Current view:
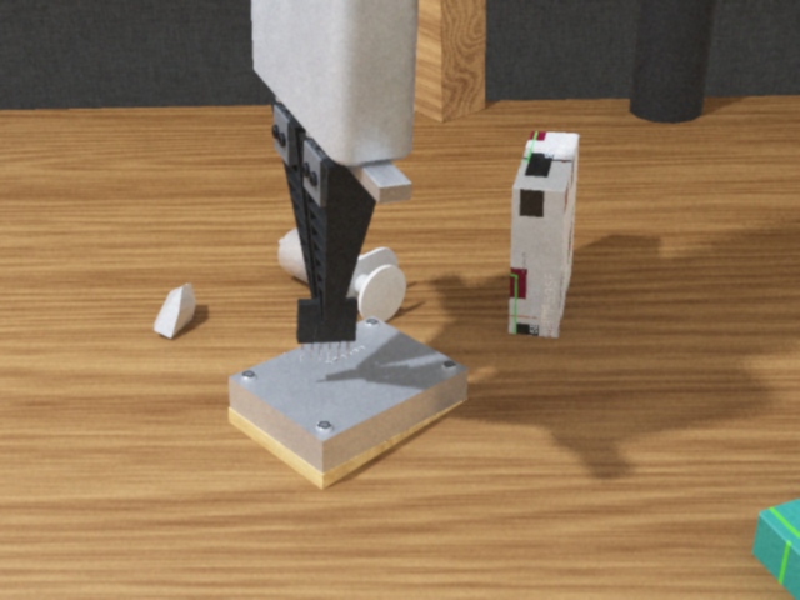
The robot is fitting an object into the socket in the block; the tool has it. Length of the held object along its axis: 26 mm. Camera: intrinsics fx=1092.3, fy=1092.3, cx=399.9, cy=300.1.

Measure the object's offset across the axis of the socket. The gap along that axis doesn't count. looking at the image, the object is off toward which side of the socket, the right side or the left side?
the left side
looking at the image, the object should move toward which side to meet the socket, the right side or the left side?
the right side
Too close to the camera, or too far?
Too close.
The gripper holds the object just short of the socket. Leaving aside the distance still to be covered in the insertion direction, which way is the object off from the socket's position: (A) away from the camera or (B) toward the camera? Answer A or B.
B
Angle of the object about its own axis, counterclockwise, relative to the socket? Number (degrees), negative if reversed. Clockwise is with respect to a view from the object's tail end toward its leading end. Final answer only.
-31.1
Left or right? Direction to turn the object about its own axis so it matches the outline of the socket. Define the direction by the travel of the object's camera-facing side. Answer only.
right
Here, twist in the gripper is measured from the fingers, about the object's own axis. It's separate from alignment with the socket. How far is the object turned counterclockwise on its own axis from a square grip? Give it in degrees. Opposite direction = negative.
-9.7
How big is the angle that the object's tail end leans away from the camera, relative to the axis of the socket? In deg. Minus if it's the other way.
0.2
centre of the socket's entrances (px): x=345, y=355
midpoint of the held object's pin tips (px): x=325, y=360
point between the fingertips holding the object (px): x=325, y=318
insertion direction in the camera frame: [-0.03, 0.88, 0.47]
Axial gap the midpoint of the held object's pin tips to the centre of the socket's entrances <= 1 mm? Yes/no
no
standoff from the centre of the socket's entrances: 10.2 mm
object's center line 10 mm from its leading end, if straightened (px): x=325, y=337
